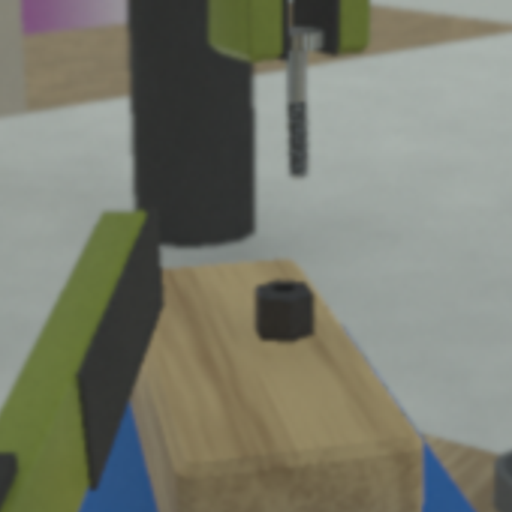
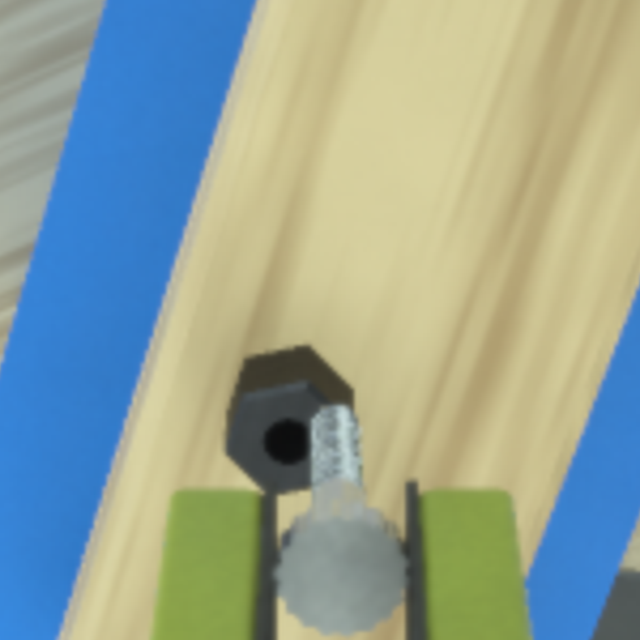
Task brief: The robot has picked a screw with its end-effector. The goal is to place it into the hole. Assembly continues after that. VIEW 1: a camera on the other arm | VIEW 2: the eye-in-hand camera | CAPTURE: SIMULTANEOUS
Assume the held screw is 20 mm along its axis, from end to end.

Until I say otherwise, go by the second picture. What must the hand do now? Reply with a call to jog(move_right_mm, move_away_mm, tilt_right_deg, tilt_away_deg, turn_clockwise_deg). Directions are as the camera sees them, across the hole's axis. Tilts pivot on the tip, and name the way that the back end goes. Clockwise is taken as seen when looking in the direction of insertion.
jog(-3.0, 10.0, -1, 0, 0)
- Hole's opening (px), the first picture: (283, 288)
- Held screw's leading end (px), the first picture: (298, 175)
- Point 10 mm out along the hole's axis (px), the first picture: (283, 222)
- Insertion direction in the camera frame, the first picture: [-0.02, 0.97, 0.24]
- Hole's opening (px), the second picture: (288, 442)
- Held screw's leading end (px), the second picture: (334, 426)
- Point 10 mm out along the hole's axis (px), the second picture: (286, 505)
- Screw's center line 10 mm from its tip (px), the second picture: (338, 497)
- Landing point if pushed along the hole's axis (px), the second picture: (333, 306)
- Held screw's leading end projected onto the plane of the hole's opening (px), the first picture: (299, 312)
